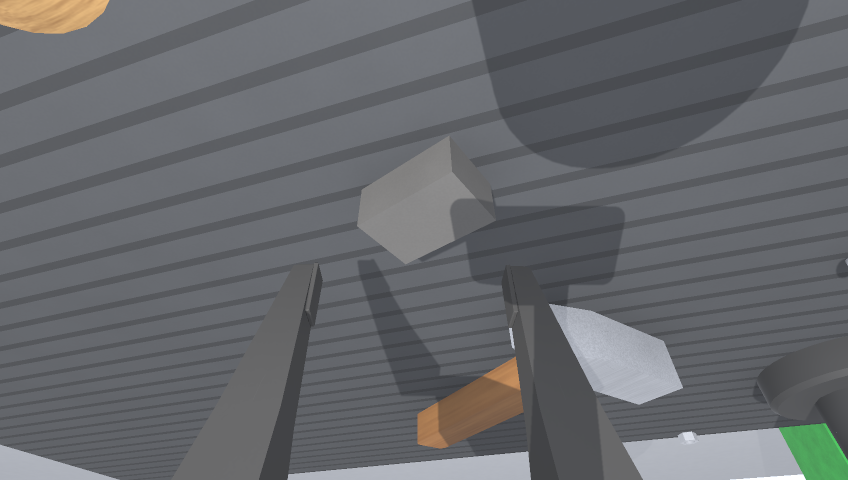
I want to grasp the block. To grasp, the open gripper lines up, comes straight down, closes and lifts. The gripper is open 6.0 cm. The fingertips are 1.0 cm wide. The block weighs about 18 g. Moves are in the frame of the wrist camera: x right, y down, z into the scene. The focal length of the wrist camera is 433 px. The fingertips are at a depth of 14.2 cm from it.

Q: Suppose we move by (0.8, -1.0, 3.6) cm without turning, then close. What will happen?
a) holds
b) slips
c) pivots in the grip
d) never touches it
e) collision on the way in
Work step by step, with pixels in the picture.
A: Open fingertips: (361, 240) and (507, 242)
Their height above the table: 0.5 cm
Way in: clear.
The fingers overlap it by 1.4 cm from their tips.
They meet a corner or a slope.
That's too steep for friction to hold.
Answer: b

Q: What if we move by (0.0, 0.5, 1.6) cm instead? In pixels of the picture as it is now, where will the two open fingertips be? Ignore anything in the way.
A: (331, 282) and (495, 284)

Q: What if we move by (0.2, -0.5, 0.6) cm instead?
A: (330, 255) and (505, 257)

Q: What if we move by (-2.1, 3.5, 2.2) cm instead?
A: (278, 359) and (437, 360)

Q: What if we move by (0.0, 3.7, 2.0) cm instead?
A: (333, 365) and (493, 366)
